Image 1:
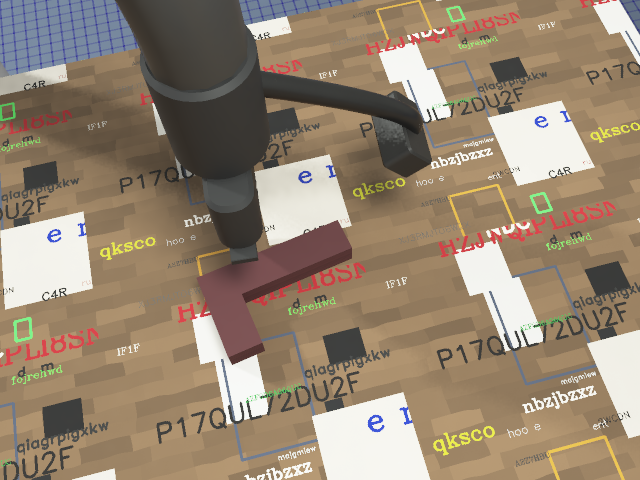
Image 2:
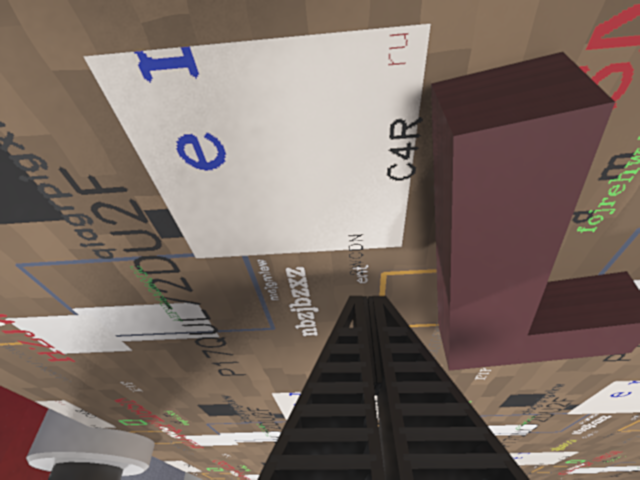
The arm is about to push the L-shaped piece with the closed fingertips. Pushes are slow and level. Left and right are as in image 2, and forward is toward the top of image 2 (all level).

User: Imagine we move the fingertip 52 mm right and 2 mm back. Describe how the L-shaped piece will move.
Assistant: It slides, and turns counterclockwise by about 15° (seen from above).

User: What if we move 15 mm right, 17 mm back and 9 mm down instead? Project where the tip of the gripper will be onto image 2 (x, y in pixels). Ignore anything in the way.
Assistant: [398, 305]

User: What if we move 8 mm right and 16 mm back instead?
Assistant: [382, 327]
